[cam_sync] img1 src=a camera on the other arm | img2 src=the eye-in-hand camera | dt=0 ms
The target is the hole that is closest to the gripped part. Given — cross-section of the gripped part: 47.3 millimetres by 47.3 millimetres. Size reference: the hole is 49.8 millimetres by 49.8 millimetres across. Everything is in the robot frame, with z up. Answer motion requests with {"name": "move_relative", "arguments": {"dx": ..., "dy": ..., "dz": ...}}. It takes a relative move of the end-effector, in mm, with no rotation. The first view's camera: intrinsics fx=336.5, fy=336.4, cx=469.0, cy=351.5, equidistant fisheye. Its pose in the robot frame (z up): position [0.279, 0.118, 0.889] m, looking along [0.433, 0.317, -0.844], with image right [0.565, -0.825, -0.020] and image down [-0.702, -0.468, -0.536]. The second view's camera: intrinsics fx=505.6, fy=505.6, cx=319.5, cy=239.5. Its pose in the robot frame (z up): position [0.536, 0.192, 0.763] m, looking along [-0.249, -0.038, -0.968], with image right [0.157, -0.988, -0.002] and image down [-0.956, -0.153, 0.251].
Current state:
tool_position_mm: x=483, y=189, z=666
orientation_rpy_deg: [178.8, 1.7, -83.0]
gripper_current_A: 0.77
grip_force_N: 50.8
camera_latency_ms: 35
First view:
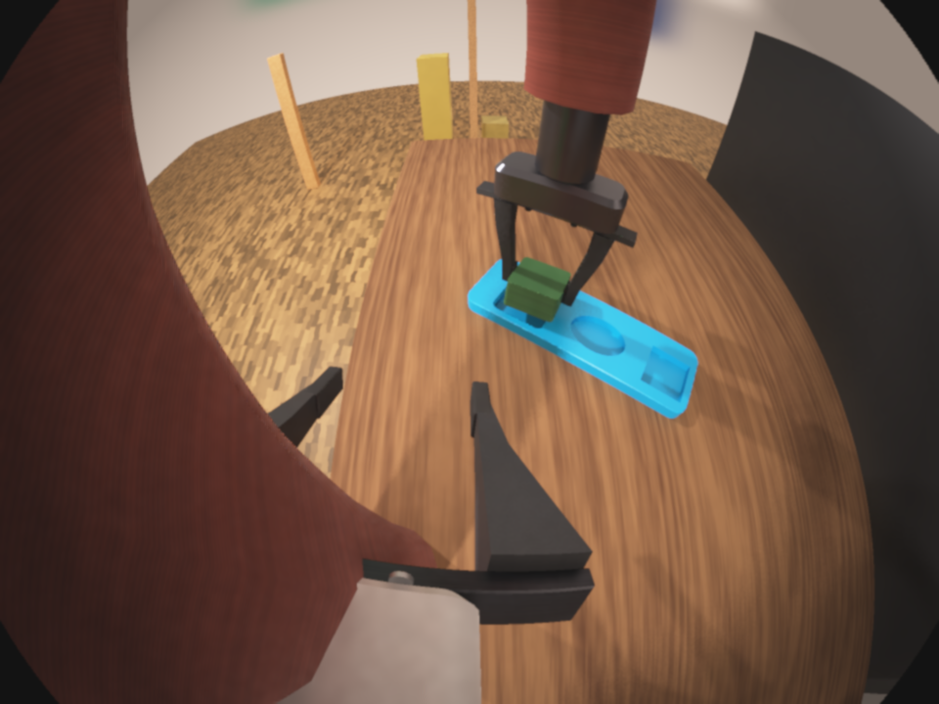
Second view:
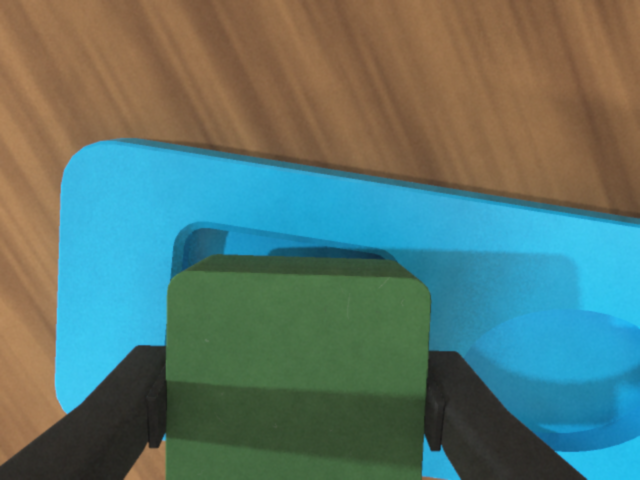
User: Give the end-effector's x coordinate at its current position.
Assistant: 483 mm
